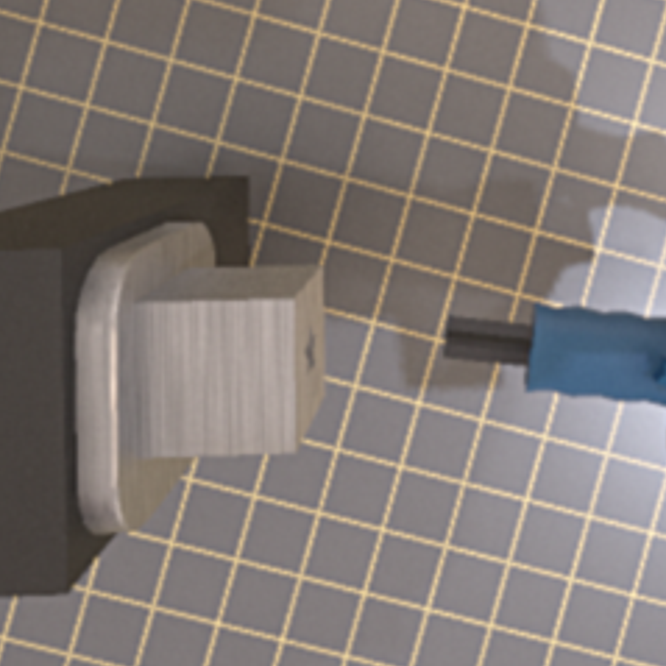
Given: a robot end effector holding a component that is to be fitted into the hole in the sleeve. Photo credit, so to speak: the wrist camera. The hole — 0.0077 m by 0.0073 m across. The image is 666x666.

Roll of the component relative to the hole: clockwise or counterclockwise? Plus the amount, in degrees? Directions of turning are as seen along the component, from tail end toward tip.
Hard to tell from this view: somewhere between 20.0 deg clockwise and 11.0 deg counterclockwise. A closer look or another angle would help.
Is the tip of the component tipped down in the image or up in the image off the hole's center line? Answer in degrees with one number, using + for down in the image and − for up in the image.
-7.6
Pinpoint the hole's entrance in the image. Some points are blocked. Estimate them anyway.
(310, 351)
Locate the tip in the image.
(445, 336)
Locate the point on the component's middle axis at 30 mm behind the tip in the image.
(641, 358)
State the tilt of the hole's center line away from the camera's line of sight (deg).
78.4 deg
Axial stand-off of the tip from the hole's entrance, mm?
19 mm
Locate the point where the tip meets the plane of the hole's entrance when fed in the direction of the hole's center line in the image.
(315, 339)
